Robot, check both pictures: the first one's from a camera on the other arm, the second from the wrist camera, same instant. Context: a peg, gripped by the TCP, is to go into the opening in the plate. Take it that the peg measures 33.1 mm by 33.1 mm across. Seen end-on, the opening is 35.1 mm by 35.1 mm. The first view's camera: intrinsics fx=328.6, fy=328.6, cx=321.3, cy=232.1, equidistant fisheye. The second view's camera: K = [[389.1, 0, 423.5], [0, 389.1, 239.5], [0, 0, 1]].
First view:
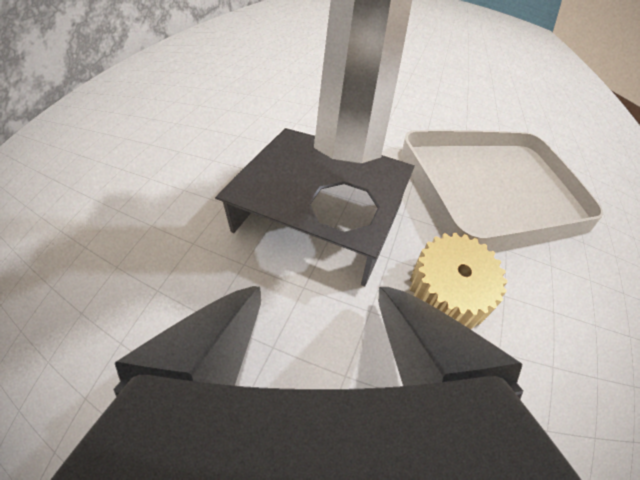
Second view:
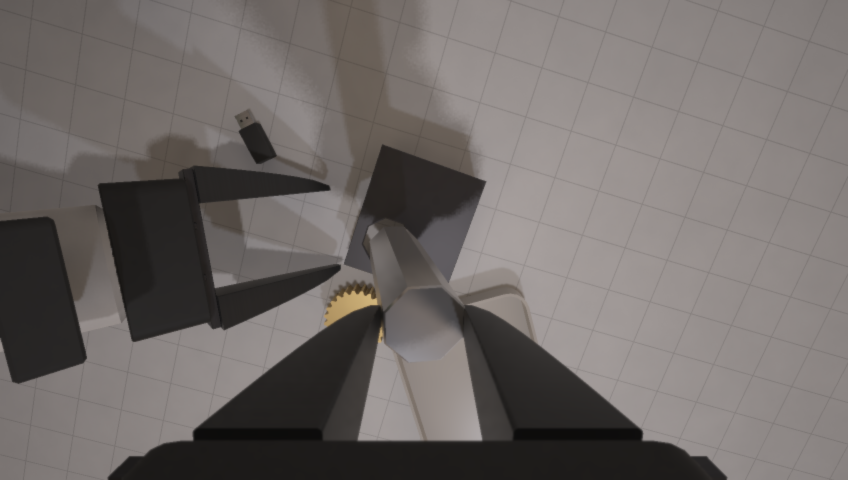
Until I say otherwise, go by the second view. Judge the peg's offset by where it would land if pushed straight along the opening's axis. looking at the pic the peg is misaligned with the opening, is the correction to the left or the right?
to the left
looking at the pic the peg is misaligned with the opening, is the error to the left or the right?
to the right
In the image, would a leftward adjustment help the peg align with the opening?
Yes
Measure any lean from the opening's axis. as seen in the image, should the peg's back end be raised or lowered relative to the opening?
it should be raised.
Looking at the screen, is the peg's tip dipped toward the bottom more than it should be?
No
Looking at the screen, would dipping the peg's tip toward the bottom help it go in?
Yes
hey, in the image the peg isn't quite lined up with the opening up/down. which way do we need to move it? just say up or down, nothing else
down
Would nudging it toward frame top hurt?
Yes
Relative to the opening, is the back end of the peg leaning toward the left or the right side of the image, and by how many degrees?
Toward the right side, 10 degrees
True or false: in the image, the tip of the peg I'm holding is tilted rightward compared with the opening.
False
